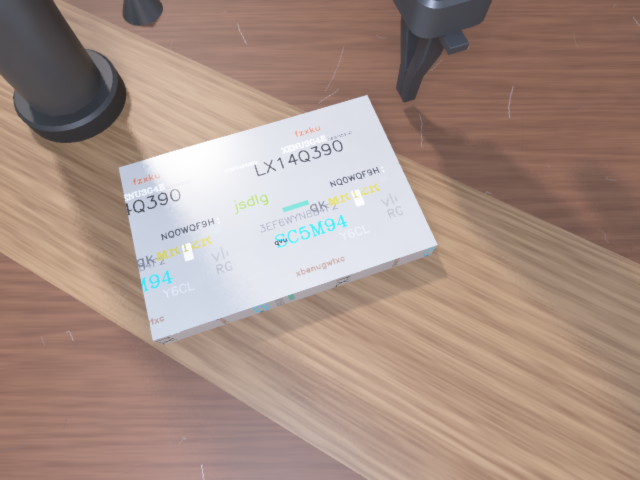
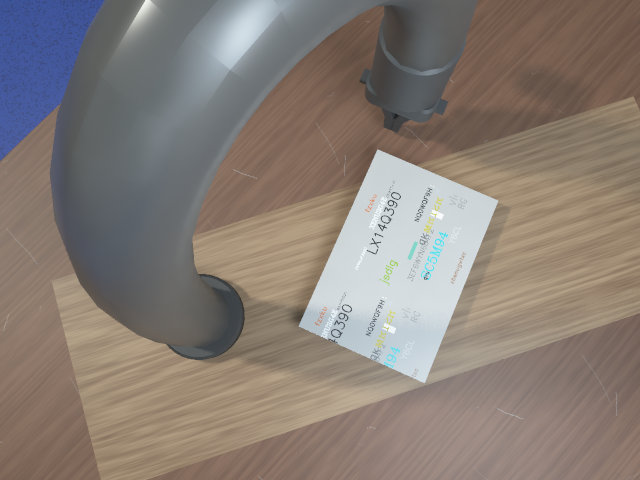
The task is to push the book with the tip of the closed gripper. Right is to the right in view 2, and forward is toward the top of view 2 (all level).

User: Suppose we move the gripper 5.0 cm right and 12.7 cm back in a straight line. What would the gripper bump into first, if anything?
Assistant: The book
